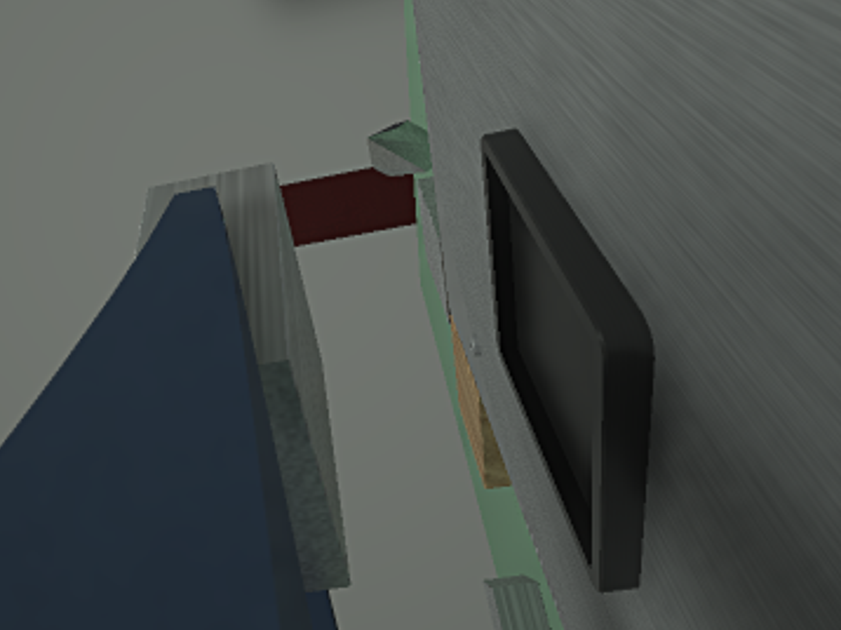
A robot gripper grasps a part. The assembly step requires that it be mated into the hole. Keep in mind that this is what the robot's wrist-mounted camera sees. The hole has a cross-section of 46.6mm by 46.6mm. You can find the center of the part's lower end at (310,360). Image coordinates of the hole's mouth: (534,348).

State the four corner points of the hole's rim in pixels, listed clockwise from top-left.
(484,151), (593,342), (591,572), (500,351)
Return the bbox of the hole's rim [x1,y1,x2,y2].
[484, 151, 593, 572]
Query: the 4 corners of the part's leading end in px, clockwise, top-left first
(273,162), (322,360), (351,586), (289,359)
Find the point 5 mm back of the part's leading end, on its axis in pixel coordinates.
(277,365)
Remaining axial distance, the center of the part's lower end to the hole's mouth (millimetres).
35 mm
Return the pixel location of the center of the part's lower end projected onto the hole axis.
(319,384)
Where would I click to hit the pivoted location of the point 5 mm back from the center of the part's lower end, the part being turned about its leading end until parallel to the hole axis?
(277,365)
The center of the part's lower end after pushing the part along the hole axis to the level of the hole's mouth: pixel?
(543,320)
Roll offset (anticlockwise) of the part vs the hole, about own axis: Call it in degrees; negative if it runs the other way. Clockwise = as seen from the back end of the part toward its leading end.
0
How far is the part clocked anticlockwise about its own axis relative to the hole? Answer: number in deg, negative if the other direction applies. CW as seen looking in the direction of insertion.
0
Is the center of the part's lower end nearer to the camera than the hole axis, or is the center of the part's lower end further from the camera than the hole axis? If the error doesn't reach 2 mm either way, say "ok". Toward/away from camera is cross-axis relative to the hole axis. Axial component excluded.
nearer
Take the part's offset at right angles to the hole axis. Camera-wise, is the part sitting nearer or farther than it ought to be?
nearer
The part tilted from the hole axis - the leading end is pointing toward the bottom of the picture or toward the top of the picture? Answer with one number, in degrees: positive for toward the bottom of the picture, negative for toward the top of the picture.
0
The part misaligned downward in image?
No
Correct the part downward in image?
Yes
